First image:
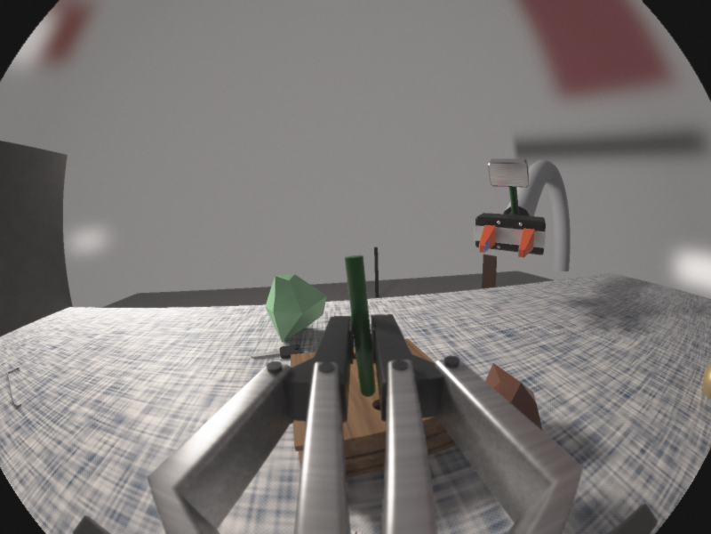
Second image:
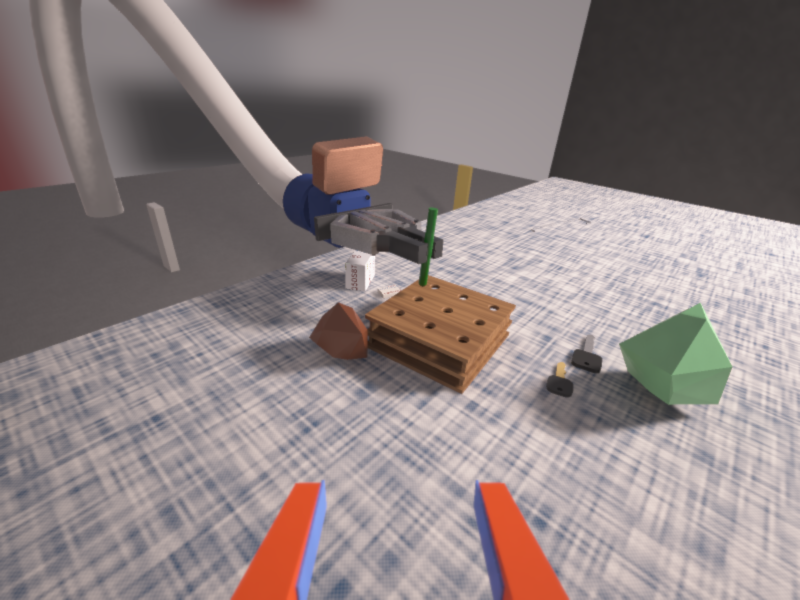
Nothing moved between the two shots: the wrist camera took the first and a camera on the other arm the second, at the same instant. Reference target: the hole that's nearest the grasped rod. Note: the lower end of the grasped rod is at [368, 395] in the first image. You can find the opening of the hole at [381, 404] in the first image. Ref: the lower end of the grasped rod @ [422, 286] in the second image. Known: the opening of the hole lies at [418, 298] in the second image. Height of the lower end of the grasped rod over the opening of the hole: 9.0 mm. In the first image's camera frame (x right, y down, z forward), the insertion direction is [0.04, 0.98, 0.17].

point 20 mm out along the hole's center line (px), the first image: [381, 373]
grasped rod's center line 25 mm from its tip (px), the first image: [363, 351]
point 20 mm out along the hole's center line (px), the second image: [419, 278]
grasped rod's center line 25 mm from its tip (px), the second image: [426, 259]
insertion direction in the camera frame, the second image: [-0.05, 0.86, 0.51]
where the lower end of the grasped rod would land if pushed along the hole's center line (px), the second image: [421, 295]
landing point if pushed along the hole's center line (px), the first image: [368, 408]
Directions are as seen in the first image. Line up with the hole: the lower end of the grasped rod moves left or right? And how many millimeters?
6.5 mm right
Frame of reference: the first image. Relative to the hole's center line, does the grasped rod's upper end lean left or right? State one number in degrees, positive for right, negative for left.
-4.0
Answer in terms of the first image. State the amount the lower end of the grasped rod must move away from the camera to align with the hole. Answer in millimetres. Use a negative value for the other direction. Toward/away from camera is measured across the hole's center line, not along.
3.2
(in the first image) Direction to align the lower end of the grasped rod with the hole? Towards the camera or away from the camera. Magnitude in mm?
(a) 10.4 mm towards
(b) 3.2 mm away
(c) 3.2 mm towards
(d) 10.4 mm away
b
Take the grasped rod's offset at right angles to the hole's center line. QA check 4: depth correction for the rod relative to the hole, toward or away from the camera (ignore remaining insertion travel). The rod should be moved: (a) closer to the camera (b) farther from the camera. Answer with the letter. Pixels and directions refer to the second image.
a
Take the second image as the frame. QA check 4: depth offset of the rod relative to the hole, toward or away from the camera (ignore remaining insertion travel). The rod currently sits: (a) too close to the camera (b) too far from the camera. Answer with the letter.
b
